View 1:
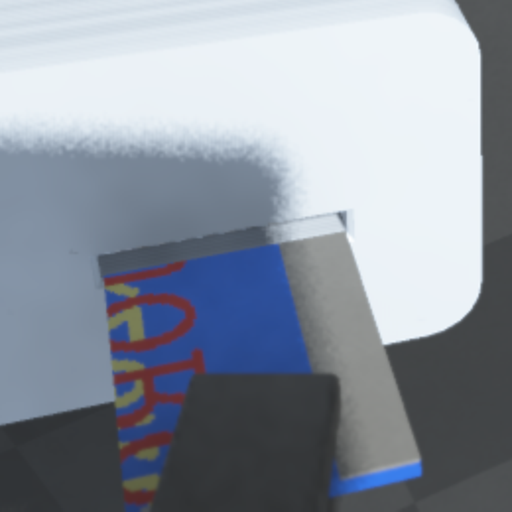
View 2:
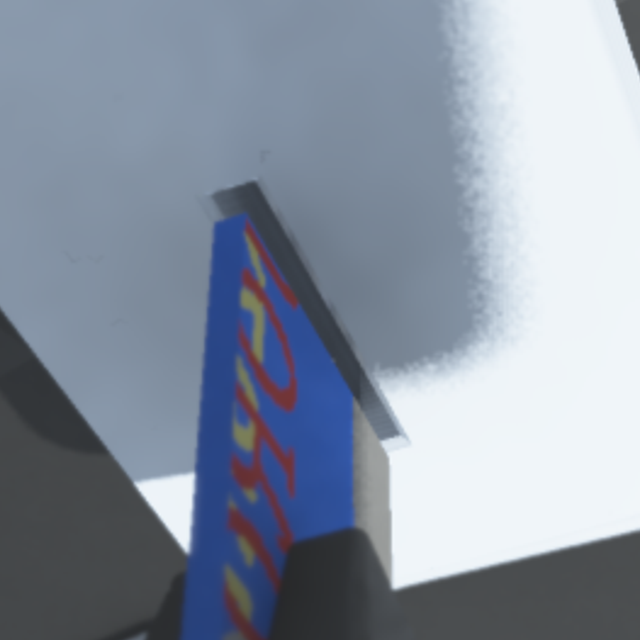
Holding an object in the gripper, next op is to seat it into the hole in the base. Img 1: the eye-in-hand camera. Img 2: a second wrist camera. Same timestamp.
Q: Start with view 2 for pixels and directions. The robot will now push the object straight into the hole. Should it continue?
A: Yes. It's lined up and straight, so slide it straight in.
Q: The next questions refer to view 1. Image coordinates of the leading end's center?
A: [228, 259]
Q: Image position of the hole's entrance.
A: [226, 248]
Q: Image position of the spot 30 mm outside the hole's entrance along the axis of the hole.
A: [273, 468]
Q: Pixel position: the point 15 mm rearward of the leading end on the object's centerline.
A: [249, 361]
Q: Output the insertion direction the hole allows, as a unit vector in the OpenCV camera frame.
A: [-0.31, -0.50, 0.81]
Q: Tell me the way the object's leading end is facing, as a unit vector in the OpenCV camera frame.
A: [-0.31, -0.50, 0.81]
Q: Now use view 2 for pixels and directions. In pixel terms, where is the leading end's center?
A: [308, 346]
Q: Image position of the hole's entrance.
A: [312, 330]
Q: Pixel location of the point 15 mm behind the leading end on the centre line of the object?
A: [305, 524]
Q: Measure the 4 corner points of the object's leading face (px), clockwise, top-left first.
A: [214, 220], [246, 210], [389, 456], [361, 463]
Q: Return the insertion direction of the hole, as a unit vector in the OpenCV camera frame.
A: [-0.09, -0.71, 0.70]
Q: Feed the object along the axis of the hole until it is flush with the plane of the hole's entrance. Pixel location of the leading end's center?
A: [308, 330]
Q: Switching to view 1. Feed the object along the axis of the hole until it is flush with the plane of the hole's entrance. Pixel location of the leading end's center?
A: [226, 250]
